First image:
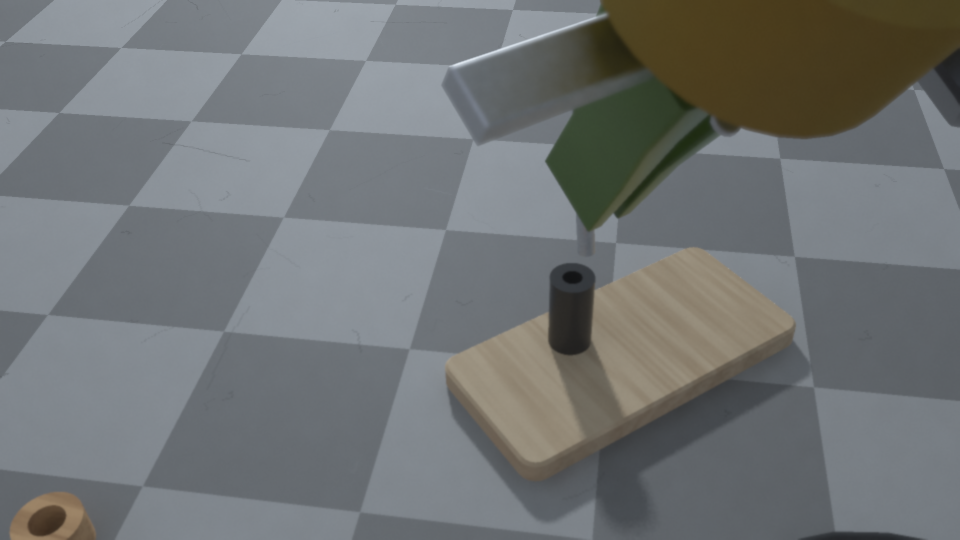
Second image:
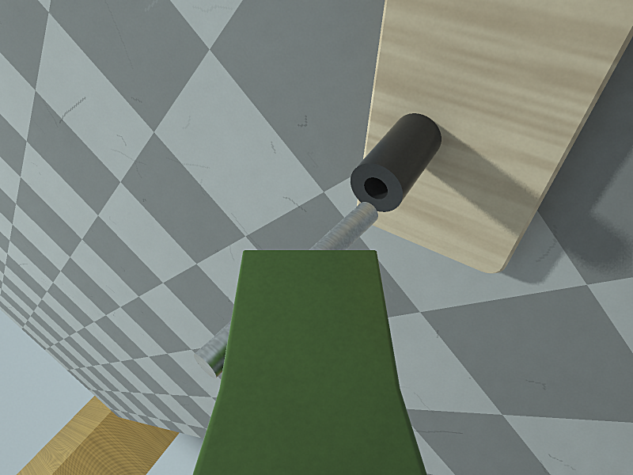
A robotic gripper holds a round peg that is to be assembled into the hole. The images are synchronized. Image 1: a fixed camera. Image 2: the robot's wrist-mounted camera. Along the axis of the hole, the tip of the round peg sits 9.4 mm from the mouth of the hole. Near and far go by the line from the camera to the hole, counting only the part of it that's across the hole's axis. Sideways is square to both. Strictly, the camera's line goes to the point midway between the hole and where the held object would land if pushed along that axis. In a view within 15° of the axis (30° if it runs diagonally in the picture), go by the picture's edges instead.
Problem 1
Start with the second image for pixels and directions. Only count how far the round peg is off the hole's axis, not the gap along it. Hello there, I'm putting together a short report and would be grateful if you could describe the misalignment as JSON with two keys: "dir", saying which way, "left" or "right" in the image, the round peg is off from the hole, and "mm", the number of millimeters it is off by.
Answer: {"dir": "right", "mm": 1.7}
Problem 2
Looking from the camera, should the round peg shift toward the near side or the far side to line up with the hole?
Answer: Far side
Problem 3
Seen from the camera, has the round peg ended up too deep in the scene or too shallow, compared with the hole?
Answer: Too shallow
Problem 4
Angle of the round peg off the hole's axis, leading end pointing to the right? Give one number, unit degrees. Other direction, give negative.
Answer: 7
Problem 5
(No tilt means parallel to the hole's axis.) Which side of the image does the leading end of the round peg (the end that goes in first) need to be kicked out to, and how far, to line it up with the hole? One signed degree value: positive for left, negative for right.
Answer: 7°
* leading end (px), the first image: (586,251)
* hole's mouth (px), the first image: (572,277)
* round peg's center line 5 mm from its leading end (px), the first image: (585,235)
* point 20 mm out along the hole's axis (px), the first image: (575,215)
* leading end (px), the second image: (368,212)
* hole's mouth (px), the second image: (375,188)
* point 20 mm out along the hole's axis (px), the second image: (327,248)
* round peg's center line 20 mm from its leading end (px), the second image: (300,275)
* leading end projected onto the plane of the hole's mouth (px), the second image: (388,185)
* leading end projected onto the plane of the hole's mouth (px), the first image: (584,280)
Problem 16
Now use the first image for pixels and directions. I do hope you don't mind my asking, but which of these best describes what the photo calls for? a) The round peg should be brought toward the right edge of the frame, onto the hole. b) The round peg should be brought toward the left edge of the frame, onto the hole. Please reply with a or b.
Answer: b
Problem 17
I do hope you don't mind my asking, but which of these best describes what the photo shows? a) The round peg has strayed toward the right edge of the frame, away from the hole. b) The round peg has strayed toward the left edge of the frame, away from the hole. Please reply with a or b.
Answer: a
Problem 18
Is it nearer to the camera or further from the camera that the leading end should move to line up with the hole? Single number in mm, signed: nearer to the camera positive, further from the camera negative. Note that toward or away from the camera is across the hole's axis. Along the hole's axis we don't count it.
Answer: -0.8
